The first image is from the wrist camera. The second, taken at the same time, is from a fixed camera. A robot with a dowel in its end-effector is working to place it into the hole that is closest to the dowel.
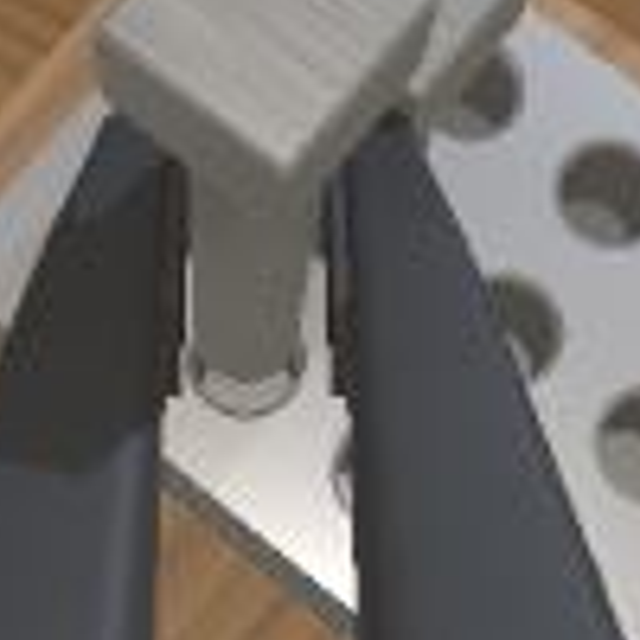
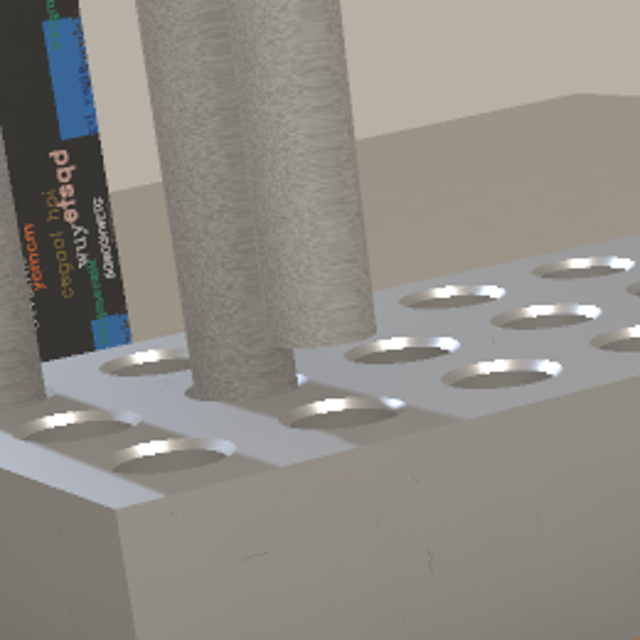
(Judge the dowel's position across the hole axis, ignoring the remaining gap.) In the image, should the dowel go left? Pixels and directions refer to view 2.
No
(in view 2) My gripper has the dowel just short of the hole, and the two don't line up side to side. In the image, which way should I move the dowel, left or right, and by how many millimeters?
Right, 0.9 mm
